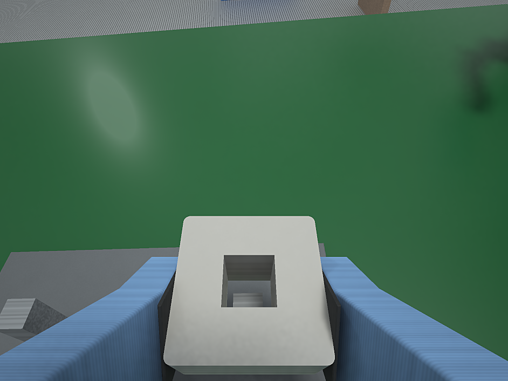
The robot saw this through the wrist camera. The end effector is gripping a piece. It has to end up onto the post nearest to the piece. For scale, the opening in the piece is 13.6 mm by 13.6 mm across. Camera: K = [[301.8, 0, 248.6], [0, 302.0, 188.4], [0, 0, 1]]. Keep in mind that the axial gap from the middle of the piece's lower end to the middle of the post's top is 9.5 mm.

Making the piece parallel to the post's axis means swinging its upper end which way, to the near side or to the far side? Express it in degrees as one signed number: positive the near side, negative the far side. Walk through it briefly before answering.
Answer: If it were straight, the piece would be seen about 19° from end-on
It's seen about 16° from end-on
Its upper end leans 19 - 16 = 3° to the near side, so its bottom points to the far side
Final answer: -3

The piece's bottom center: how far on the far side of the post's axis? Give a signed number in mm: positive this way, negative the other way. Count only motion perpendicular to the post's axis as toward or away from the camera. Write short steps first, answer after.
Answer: Bottom at [249, 302], post at [247, 307]
Gap along the axis ≈ 9.5 mm
Pushed straight on, it lands at [250, 312]
Its miss has a component of 4.5 px to the near side
Scale that way ≈ 3.08 px/mm
Offset = 4.5 / 3.08 = 1.5 mm
Final answer: -1.5

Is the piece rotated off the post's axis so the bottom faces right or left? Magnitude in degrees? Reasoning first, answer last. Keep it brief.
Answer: Bottom at [249, 302]
10 mm back along its center line: [249, 291]
If it were straight, that would be at [247, 290]
The difference has a component of 1.4 px right
At about 3.56 px/mm, that's 1.4 / 3.56 = 0.4 mm
Its upper end leans asin(0.4 / 10) = 2° that way, so its bottom points left
Final answer: left, 2°
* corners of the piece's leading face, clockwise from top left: [194, 245], [304, 245], [319, 374], [178, 374]
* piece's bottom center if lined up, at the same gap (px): [246, 297]
